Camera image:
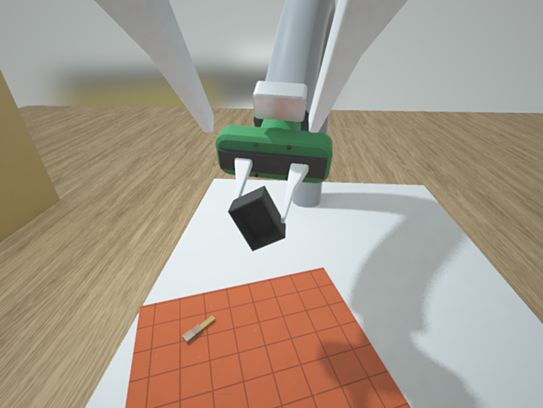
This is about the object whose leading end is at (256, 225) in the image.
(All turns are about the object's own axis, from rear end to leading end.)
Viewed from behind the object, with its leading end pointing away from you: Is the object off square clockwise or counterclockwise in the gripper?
Clockwise

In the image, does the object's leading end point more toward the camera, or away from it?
Toward

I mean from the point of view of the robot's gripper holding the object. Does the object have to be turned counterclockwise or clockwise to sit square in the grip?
Counterclockwise

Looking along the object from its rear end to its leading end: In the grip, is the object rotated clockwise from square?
Yes

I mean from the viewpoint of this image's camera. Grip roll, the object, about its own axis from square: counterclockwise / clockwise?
Counterclockwise
